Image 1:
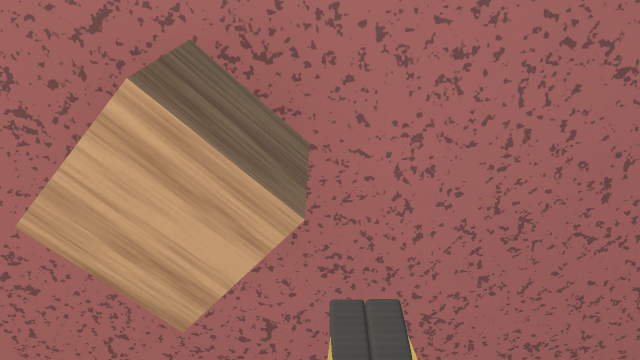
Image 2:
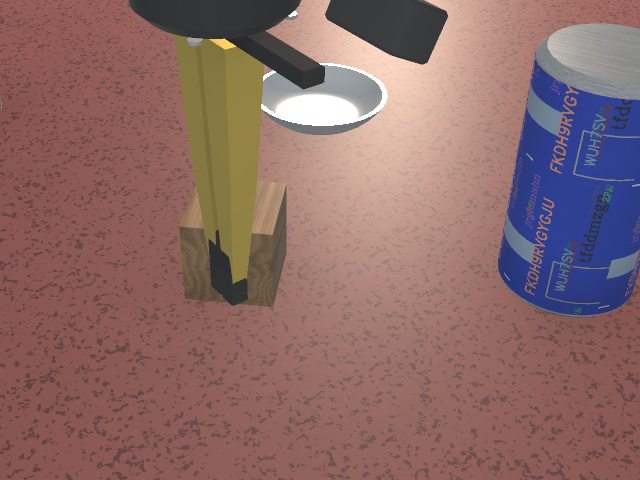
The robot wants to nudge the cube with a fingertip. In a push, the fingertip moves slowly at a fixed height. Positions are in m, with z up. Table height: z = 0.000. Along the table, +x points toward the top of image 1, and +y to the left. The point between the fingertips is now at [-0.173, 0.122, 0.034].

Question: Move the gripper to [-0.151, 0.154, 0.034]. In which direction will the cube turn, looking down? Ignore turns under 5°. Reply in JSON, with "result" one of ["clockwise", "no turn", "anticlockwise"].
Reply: {"result": "no turn"}

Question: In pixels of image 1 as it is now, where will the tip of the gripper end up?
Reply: [231, 235]

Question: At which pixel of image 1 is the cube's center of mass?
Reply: [186, 178]

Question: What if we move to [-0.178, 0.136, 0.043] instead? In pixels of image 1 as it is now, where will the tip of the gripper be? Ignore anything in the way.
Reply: [308, 349]

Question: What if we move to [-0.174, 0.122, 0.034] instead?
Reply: [364, 314]

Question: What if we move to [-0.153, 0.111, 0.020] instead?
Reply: [408, 213]

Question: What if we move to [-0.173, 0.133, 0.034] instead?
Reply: [323, 310]

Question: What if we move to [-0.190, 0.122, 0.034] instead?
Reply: [361, 359]

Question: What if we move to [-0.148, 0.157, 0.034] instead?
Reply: [215, 225]
